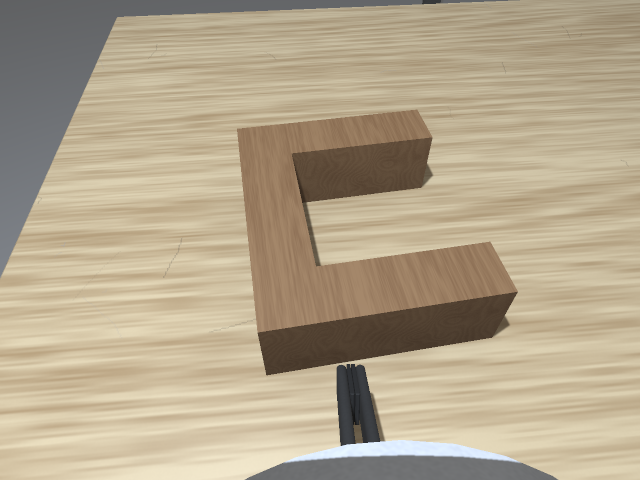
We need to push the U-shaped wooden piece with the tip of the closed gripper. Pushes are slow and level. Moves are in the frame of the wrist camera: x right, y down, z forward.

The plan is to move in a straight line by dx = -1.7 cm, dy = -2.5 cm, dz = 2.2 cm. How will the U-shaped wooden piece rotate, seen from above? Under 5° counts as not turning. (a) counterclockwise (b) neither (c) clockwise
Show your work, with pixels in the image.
The push goes from (350, 377) to (302, 294).
In the image, it goes mostly up.
The center of mass is at (332, 226). Projected to the push's height, it's at (333, 208).
The push's line passes left of the center of mass.
Pushing up, left of the center of mass, turns it clockwise.
Answer: c
